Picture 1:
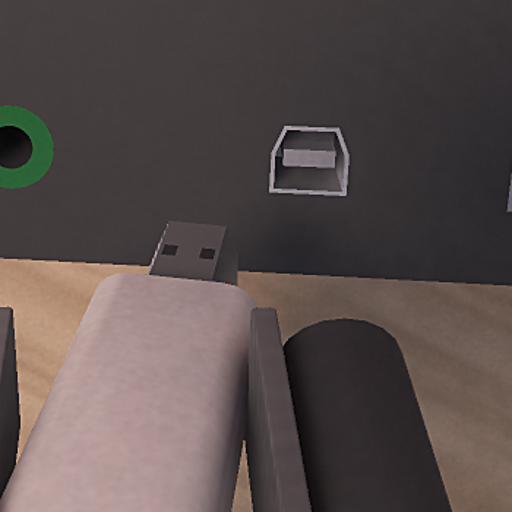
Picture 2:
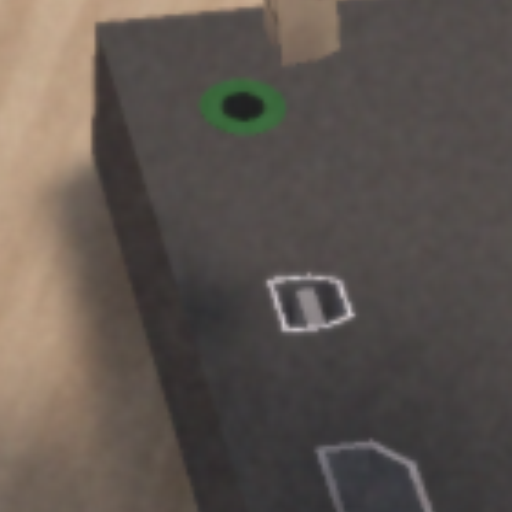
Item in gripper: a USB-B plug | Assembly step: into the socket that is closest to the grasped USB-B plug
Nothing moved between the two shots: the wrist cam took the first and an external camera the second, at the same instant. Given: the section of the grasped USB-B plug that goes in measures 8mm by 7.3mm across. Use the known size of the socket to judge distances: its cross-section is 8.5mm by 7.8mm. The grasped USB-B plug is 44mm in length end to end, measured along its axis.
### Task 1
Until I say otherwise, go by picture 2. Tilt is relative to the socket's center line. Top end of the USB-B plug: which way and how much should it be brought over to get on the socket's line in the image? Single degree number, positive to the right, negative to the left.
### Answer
7°

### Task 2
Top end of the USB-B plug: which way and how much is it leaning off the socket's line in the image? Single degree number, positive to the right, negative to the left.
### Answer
-7°

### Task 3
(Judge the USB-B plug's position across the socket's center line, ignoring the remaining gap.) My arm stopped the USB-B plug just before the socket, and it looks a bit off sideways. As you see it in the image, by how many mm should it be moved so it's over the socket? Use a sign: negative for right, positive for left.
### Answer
-3.5 mm

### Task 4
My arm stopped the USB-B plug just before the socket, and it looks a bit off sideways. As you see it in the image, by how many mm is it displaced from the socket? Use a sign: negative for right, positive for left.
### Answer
+3.5 mm

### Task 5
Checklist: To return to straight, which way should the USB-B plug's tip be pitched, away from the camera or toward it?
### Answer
The tip should be pitched 5° away from the camera.

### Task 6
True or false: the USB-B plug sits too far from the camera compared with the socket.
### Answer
True

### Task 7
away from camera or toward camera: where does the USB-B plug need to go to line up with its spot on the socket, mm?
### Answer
toward camera, 12.6 mm

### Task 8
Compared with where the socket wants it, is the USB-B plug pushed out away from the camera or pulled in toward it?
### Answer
Pushed out
